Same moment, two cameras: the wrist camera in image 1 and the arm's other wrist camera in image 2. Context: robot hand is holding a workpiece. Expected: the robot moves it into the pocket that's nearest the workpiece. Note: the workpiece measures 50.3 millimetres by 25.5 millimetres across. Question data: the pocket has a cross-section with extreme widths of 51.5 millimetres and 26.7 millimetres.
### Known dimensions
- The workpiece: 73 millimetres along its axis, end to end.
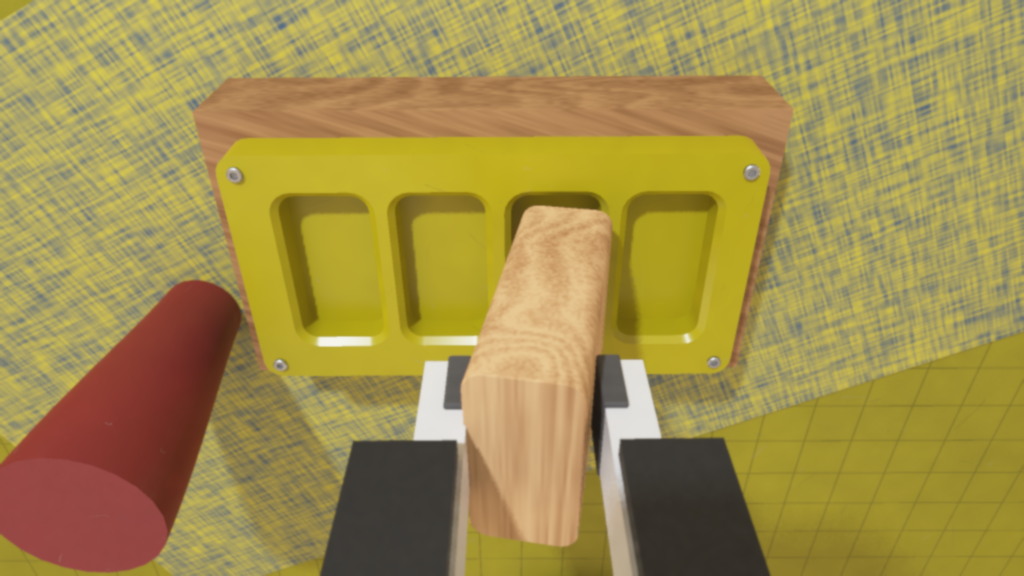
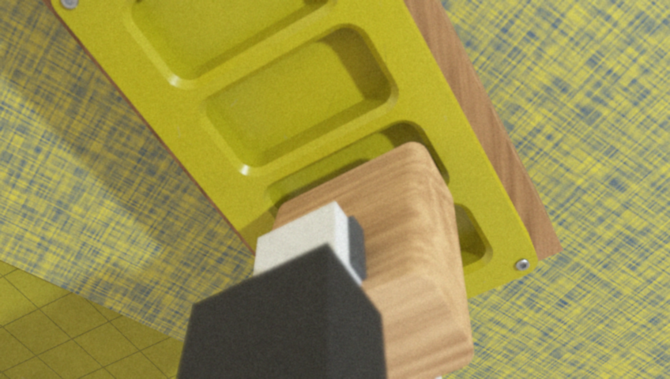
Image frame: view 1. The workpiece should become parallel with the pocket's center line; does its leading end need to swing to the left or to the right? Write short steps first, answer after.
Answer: Leading end at [564, 283]
50 mm back along its center line: [539, 395]
If it were straight, that would be at [577, 397]
The difference has a component of 38.3 px to the left
At about 4.16 px/mm, that's 38.3 / 4.16 = 9.2 mm
Its tail end leans asin(9.2 / 50) = 11° that way, so its leading end points to the right
=> Left
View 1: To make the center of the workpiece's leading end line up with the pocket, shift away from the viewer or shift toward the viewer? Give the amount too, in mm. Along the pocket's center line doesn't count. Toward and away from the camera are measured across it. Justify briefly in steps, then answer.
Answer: View 1: leading end at [564, 283], pocket at [554, 273]
View 2: leading end at [364, 207], pocket at [355, 189]
Let g be the gap along the axis, d the offset away from view 1's camera, and s the offset to the right in view 1
s ≈ 2.6 mm
In view 1 it looks 3.2 mm out along the axis: 0.54 g + 0.84 d - 0.01 s = 3.2
In view 2 it looks 2.3 mm across the axis (right is positive): -0.84 d + 0.55 s = 2.3
Solving: g = 7.6 mm, d = -1.0 mm
=> 1.0 mm away
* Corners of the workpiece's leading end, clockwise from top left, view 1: [522, 204], [613, 211], [602, 353], [522, 344]
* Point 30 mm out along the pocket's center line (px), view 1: [560, 332]
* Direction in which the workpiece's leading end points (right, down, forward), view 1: [0.18, -0.56, 0.81]
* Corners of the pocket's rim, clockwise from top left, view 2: [262, 193], [410, 120], [448, 185], [307, 251]
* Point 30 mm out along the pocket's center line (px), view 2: [359, 250]
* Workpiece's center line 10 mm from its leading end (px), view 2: [362, 222]
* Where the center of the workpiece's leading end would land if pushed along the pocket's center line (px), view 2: [363, 193]
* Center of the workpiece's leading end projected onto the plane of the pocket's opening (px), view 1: [563, 269]
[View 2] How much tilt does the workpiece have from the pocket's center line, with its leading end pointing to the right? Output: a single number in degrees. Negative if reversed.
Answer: 5
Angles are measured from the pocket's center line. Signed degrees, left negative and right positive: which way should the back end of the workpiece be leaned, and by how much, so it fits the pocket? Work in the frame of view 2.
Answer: +5°
